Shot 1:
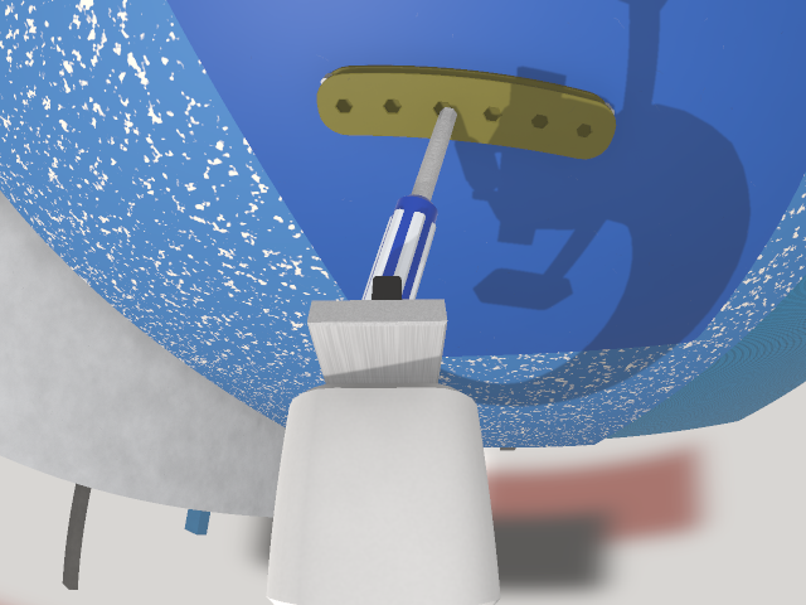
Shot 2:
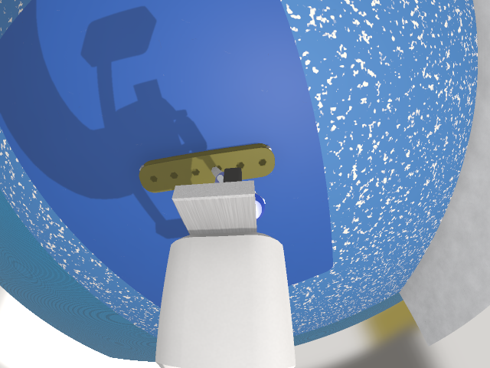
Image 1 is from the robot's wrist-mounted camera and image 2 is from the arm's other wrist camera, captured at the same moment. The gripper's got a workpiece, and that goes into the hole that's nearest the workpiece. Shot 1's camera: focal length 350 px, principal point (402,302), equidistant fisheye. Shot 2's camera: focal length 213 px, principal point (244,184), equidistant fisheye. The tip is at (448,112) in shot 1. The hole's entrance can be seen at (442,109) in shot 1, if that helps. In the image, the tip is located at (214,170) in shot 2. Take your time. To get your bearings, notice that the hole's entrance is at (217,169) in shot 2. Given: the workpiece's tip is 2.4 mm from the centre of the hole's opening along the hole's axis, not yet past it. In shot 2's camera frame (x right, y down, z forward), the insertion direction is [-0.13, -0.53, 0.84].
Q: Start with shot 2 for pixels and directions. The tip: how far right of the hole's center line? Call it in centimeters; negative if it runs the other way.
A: -0.3

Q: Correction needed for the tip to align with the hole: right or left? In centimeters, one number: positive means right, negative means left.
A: 0.3

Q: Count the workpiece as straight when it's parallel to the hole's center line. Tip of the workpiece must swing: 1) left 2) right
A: 2

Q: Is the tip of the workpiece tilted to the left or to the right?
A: The tip is tilted to the left.

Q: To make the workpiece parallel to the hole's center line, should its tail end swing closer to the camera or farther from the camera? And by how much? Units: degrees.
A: 19° farther

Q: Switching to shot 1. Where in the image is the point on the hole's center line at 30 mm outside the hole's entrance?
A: (441,136)

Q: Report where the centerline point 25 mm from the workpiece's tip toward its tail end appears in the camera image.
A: (437,145)

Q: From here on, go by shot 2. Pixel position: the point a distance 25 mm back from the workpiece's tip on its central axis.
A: (218,174)

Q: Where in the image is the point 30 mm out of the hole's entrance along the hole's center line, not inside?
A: (218,182)

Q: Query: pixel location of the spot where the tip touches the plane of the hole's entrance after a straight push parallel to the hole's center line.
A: (214,169)

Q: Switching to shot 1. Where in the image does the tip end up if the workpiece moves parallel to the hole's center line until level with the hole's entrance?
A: (449,110)
